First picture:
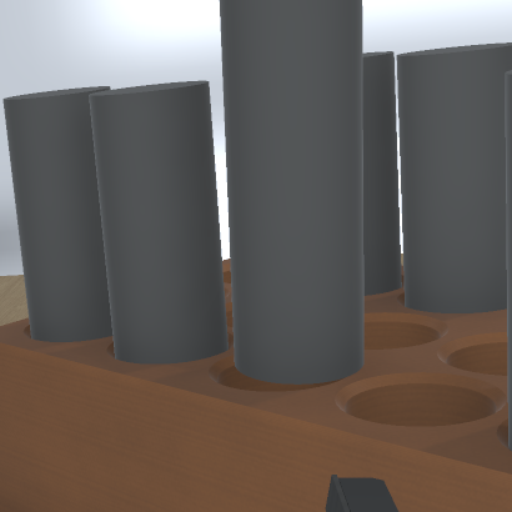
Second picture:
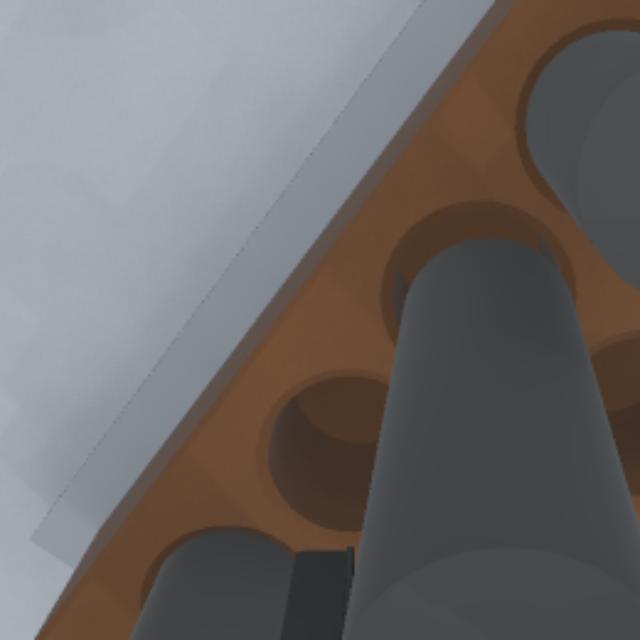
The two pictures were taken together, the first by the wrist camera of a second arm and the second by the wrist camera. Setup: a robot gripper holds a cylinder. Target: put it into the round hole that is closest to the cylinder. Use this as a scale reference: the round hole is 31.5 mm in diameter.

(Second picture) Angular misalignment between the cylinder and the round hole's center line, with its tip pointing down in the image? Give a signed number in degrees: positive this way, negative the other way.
-2
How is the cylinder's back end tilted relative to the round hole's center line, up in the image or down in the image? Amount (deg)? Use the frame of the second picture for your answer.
Down, 2 deg
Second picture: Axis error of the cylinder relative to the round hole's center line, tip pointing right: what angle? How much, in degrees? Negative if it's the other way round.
+2
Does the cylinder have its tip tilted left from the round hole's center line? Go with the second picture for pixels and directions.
No
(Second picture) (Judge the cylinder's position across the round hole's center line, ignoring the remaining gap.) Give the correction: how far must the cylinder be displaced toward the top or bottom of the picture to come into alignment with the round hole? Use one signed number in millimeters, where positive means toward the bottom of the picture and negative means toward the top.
-4.2 mm
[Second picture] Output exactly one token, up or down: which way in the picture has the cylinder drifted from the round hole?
down
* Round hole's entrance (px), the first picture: (280, 368)
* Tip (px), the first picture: (298, 361)
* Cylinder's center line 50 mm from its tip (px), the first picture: (293, 160)
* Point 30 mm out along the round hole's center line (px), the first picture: (273, 249)
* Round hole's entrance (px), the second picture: (478, 298)
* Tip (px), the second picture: (488, 322)
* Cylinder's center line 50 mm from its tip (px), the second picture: (493, 420)
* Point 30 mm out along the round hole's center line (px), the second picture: (488, 341)
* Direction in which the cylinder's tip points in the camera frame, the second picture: [0.04, -0.31, 0.95]
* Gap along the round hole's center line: 1.0 mm
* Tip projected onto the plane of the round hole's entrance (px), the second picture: (488, 320)
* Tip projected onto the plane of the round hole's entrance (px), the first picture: (298, 365)
